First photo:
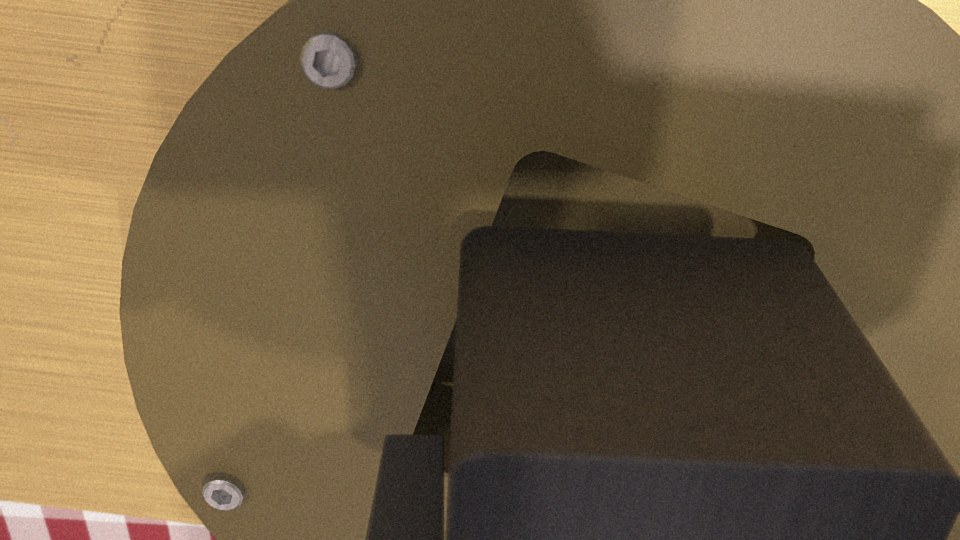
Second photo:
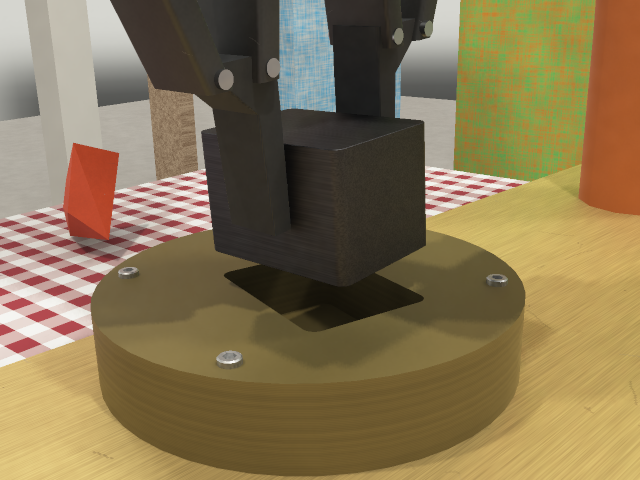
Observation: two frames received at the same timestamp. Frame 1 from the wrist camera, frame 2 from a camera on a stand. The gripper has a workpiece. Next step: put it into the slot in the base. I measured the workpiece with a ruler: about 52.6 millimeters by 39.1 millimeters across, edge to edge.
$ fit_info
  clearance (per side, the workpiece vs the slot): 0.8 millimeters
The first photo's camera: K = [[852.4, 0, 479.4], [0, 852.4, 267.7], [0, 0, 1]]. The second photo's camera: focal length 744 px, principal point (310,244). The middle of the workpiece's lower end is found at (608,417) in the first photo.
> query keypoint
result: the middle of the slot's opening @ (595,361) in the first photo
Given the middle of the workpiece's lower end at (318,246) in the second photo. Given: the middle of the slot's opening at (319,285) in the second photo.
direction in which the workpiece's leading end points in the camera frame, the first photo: [0.01, -0.51, 0.86]
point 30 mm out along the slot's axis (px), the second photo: (317,190)
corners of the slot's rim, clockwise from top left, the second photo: (219,273), (325,249), (429,299), (310,334)
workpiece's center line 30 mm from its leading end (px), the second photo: (312,147)
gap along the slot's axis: 12.9 mm
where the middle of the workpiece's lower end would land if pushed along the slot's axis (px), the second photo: (319,287)
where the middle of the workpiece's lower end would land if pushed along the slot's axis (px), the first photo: (601,357)
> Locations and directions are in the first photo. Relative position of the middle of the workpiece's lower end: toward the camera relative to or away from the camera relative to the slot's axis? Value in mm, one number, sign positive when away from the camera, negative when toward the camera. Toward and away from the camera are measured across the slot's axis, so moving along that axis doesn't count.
-0.6
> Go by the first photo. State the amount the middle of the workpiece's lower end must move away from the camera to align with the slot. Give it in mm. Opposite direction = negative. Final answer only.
+0.6
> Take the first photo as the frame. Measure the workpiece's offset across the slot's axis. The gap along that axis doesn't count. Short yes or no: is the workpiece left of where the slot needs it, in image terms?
No
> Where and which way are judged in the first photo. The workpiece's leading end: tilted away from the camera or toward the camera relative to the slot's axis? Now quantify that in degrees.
toward, 2°
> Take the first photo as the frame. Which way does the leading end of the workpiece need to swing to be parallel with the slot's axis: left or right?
right
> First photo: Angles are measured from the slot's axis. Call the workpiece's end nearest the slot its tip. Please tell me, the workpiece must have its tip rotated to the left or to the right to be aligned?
To the right.
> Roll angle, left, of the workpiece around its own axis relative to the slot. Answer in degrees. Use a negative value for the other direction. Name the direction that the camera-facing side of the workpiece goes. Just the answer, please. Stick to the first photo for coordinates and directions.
+15
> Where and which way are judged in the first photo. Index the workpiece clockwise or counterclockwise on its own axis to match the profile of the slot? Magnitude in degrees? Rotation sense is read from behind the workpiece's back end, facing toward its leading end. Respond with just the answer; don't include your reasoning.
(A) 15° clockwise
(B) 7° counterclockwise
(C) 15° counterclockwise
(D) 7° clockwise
A
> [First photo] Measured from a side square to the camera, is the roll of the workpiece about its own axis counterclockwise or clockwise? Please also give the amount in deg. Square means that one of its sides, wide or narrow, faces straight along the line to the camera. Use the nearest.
clockwise, 16°
